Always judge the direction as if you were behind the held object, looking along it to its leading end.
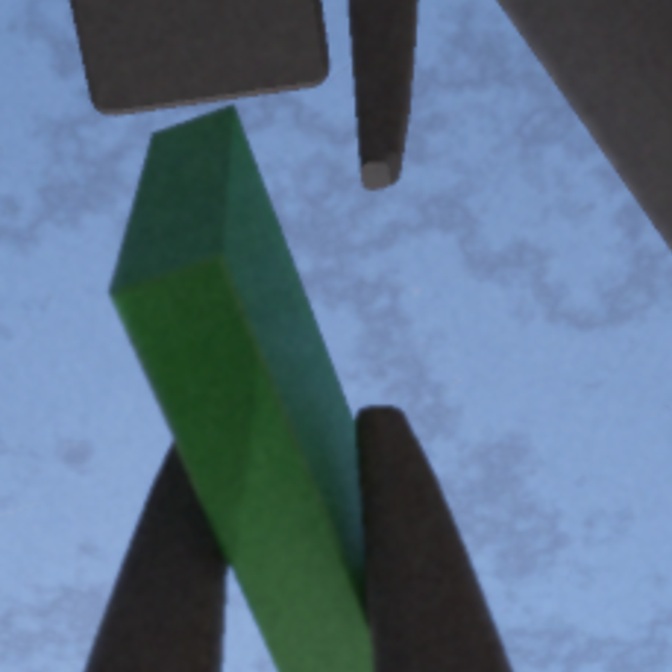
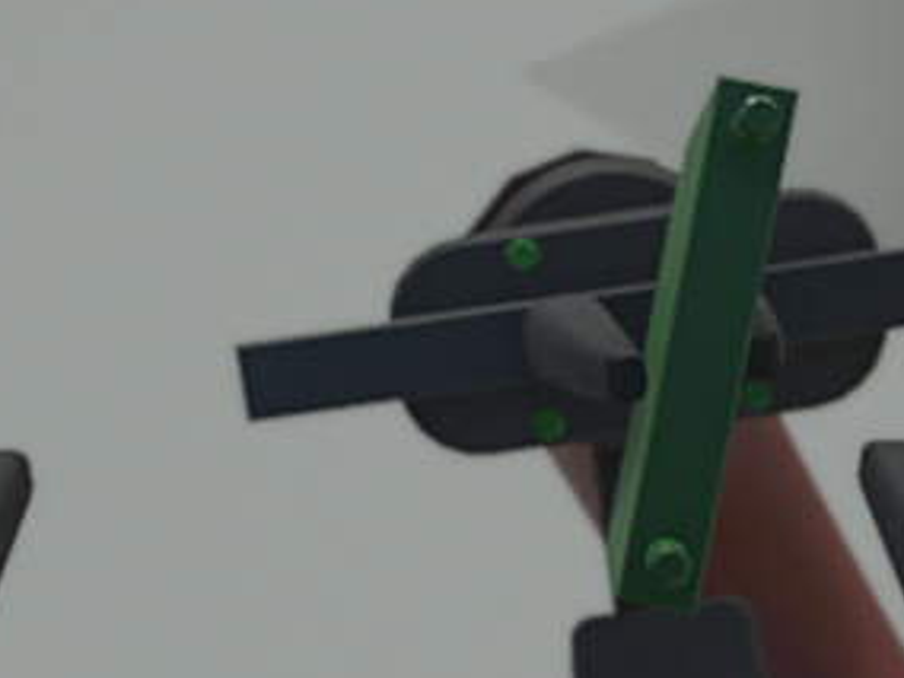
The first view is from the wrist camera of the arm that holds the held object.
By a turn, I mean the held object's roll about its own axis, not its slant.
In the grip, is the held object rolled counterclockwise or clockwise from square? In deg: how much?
19.2 deg counterclockwise

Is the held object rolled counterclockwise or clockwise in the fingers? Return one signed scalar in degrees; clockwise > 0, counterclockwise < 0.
-19.2
